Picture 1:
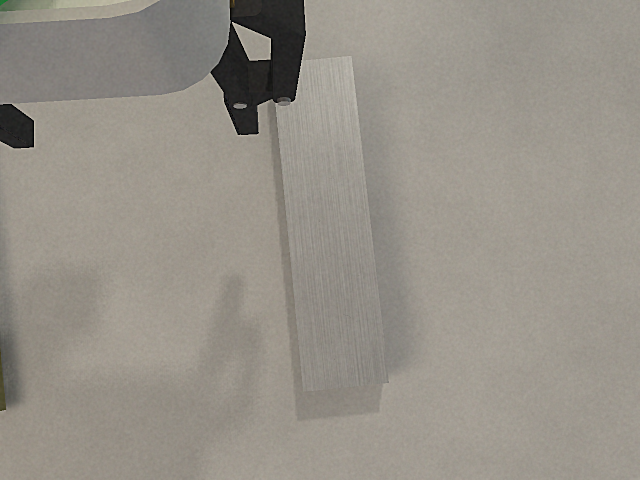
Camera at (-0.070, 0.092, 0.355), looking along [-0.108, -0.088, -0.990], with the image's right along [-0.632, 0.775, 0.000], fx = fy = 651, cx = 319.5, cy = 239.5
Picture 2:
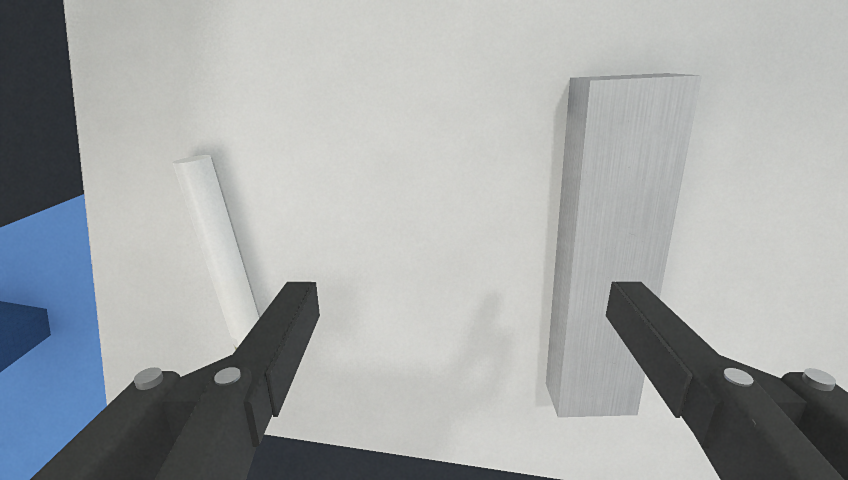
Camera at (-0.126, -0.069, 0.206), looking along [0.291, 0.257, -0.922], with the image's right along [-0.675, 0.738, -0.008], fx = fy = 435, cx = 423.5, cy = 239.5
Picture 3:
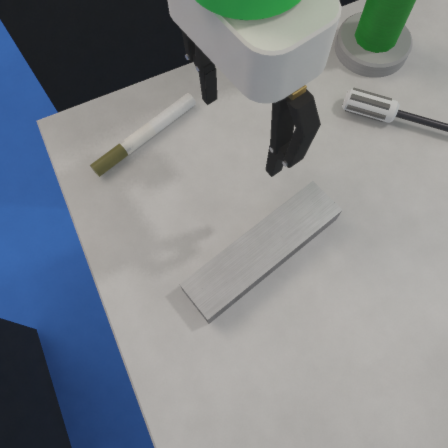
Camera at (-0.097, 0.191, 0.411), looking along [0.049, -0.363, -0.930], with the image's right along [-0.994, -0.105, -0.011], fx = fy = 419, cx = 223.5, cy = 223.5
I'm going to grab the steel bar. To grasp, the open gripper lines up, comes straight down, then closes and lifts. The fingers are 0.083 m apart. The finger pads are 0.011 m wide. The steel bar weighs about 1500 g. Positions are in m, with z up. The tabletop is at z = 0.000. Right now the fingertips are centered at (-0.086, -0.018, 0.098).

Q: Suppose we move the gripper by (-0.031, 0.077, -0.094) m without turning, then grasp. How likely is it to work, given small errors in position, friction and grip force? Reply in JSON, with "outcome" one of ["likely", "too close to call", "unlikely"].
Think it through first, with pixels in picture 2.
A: Open fingertips: (518, 254) and (681, 254)
Their height above the table: 0.004 m
Way in: clear.
The fingers overlap it by 0.022 m from their tips.
Width at the pads: 0.042 m
Once gripped, the pads press on it head-on.
Weight: about 1500 g
Center of mass: (607, 262), 0.001 m horizontally from the middle of where it's gripped
The pads can hold that.
Answer: {"outcome": "likely"}

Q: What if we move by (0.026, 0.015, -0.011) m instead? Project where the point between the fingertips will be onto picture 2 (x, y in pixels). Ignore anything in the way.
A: (436, 357)

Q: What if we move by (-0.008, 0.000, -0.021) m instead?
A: (475, 250)

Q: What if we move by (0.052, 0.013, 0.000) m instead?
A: (381, 422)

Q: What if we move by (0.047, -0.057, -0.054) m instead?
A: (267, 219)

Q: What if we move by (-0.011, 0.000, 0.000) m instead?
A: (489, 274)

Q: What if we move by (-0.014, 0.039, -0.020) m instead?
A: (569, 308)

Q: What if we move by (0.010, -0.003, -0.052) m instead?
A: (431, 243)

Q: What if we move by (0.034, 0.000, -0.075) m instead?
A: (400, 263)
